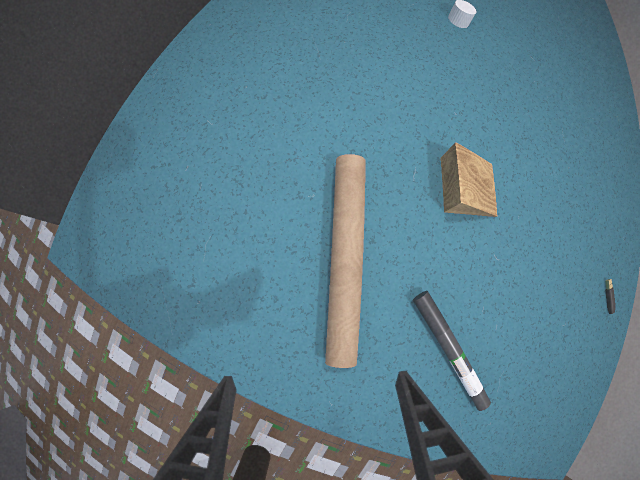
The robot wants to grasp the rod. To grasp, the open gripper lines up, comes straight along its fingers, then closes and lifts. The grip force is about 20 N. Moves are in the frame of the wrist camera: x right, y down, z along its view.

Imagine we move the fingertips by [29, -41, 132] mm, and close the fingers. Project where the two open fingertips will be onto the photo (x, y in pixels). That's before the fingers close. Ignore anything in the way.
[311, 263] and [393, 261]

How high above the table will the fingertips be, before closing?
18 mm

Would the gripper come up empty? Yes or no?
No

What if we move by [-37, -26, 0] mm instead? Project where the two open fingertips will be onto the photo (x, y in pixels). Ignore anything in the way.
[152, 318] and [309, 322]

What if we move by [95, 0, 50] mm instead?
[419, 342] and [511, 328]

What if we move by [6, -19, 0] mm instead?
[244, 343] and [413, 336]

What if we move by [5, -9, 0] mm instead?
[243, 366] and [409, 359]

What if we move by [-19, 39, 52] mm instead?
[232, 398] and [342, 399]

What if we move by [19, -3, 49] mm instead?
[289, 341] and [408, 334]

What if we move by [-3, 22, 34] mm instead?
[249, 390] and [375, 387]

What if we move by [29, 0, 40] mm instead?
[307, 352] and [429, 344]
